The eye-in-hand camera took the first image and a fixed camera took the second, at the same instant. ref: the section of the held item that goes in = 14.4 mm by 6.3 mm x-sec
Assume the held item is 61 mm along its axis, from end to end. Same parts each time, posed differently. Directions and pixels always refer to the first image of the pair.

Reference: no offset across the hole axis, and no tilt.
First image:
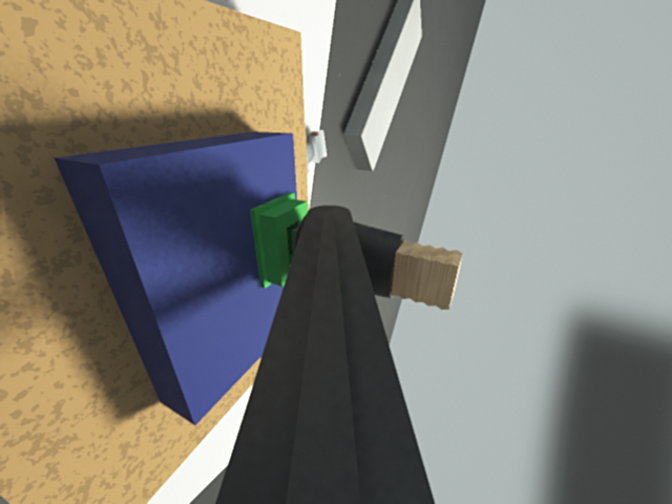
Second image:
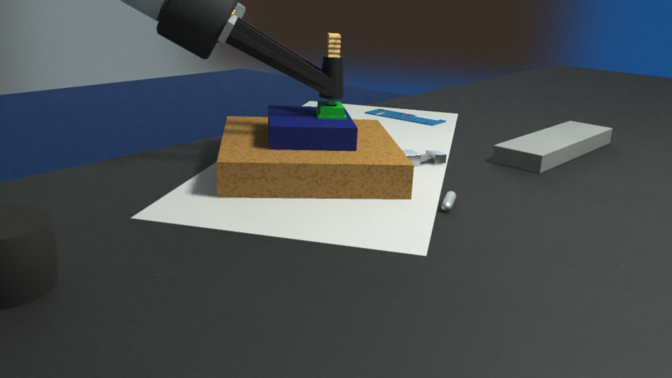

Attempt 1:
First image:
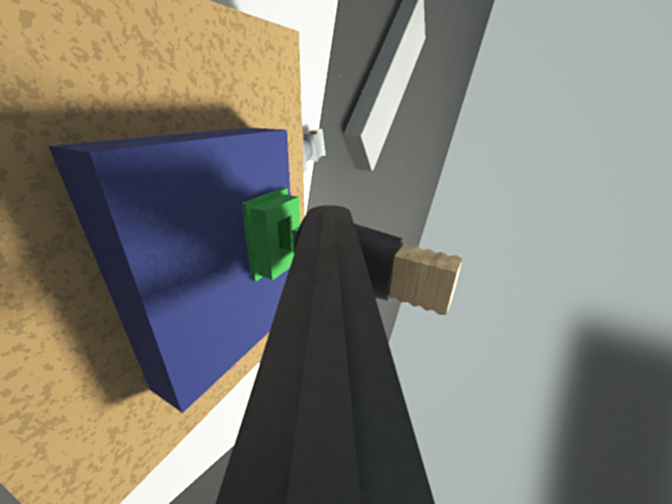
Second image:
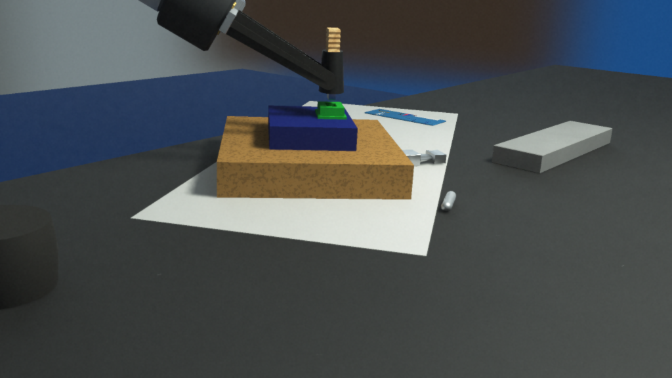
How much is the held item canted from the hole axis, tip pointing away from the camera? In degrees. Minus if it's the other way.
0.3
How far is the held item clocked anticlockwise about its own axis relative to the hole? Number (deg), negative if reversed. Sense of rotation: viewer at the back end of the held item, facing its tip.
1.6
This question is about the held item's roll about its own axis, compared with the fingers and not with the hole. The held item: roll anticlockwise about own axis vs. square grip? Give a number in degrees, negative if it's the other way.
1.0
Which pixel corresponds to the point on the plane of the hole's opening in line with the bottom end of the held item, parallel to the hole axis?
[286, 239]
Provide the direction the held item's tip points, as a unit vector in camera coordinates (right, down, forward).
[-0.87, -0.25, 0.43]
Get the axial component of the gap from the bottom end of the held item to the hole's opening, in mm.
5.7 mm

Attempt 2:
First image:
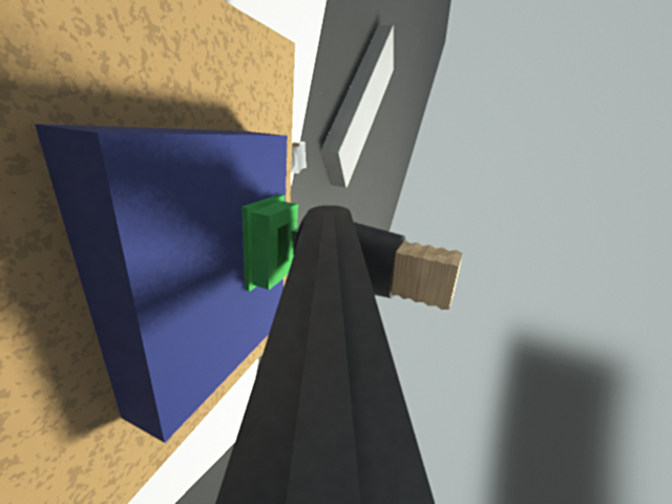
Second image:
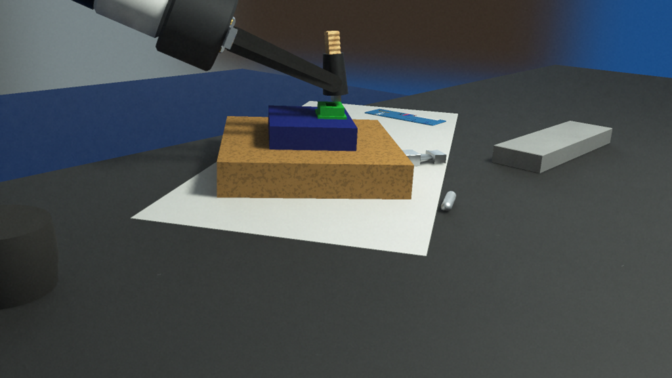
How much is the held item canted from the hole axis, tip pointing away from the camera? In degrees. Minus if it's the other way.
6.8
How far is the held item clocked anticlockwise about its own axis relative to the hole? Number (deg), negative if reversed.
6.0
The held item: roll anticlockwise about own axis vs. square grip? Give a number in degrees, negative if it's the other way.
0.0
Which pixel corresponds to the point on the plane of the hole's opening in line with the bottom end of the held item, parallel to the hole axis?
[289, 242]
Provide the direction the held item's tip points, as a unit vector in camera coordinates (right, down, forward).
[-0.88, -0.21, 0.42]
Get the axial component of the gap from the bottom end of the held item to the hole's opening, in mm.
3.3 mm
